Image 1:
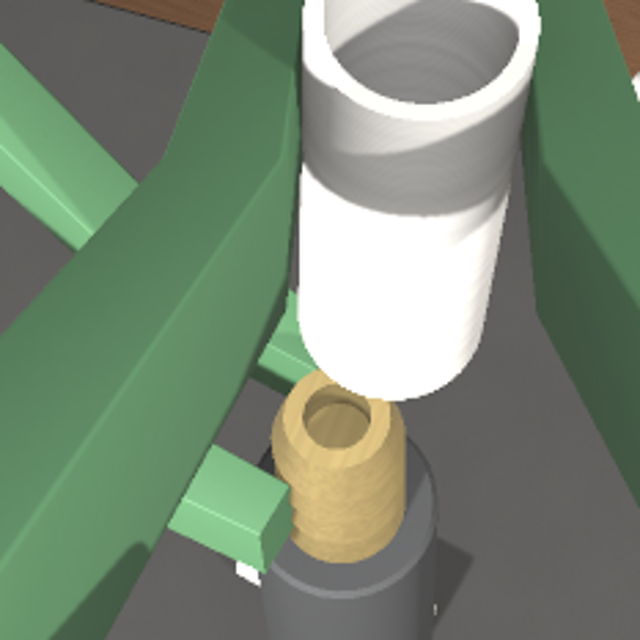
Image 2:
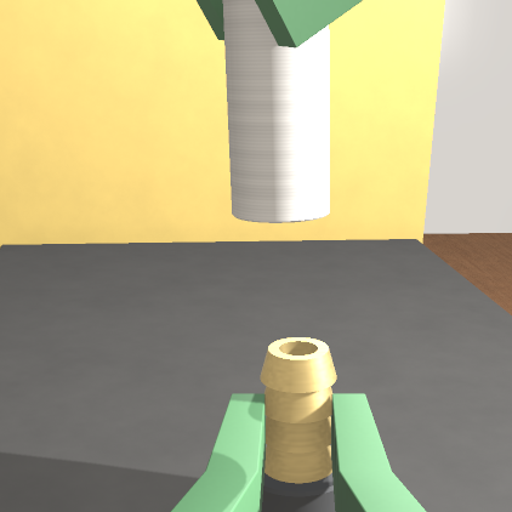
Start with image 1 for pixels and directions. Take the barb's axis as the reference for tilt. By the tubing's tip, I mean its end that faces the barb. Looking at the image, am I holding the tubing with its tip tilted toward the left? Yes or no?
Yes
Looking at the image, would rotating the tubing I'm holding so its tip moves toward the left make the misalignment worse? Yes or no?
Yes
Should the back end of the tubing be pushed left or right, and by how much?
Left, 3°
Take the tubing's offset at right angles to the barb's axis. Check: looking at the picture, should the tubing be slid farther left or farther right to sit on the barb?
Farther left
